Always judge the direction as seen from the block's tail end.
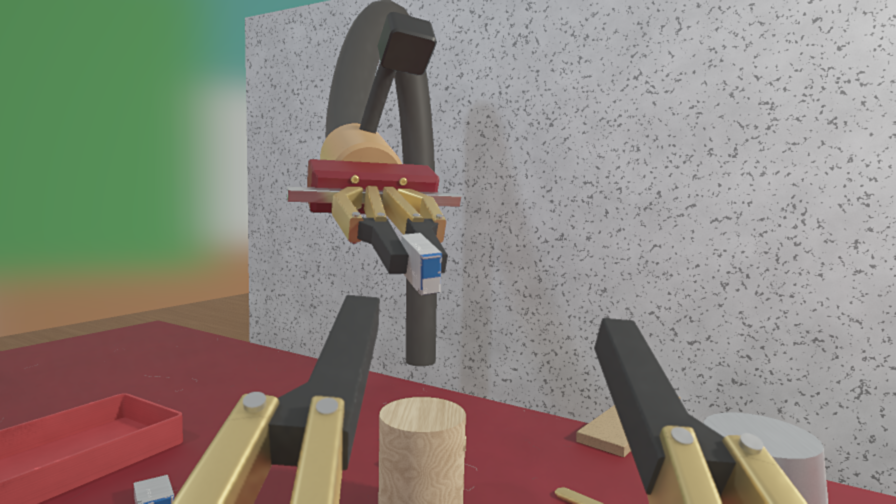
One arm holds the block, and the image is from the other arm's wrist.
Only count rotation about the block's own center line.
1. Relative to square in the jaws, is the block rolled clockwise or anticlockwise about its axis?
Clockwise
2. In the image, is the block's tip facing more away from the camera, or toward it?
Toward
